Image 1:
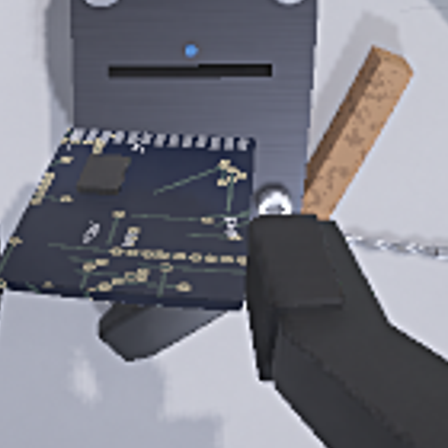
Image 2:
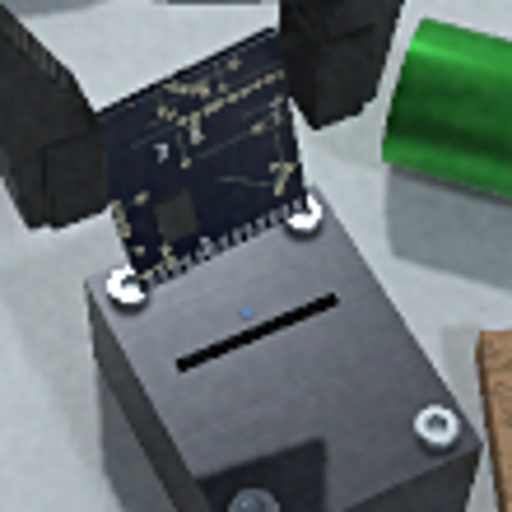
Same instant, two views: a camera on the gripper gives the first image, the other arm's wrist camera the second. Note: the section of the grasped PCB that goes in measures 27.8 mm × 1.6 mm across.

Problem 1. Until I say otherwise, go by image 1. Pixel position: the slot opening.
[190, 71]

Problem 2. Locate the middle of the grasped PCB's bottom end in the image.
[161, 138]

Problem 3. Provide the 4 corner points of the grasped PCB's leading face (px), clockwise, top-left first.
[68, 127], [255, 137], [255, 147], [69, 136]

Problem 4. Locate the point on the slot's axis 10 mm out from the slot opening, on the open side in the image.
[192, 97]

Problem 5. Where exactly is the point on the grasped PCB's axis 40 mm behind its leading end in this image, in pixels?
[113, 296]

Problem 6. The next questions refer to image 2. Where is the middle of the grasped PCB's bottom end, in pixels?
[224, 248]

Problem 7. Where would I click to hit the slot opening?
[257, 332]

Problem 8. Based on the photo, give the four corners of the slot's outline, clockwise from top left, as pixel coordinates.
[173, 361], [333, 292], [340, 304], [180, 373]

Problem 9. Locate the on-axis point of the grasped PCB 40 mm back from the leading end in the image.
[178, 76]

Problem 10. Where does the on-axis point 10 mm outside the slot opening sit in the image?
[258, 299]

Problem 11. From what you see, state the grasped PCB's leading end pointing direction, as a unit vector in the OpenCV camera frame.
[0.15, 0.47, 0.87]

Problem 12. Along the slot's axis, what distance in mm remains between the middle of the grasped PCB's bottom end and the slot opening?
26.0 mm

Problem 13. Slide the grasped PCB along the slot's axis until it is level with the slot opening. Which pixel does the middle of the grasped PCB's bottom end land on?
[224, 339]

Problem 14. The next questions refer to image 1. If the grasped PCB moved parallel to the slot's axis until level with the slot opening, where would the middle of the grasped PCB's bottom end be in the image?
[159, 65]

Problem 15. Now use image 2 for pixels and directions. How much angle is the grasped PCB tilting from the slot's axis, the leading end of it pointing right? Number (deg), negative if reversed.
8.3

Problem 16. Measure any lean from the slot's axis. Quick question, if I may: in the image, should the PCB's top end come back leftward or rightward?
It should come back 8.3° rightward.

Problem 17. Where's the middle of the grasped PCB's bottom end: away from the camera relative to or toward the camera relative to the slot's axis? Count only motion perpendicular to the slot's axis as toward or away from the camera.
Toward

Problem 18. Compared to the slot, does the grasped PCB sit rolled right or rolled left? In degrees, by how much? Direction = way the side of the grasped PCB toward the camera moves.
Left, 0.1°

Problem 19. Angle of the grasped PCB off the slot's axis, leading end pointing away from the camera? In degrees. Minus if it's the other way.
0.7

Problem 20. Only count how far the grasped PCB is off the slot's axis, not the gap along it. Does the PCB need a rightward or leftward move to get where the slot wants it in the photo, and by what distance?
Rightward, 5.3 mm

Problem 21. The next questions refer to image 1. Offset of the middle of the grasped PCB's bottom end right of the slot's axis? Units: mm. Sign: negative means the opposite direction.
-5.2

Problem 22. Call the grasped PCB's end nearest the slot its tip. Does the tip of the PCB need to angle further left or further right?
Further left
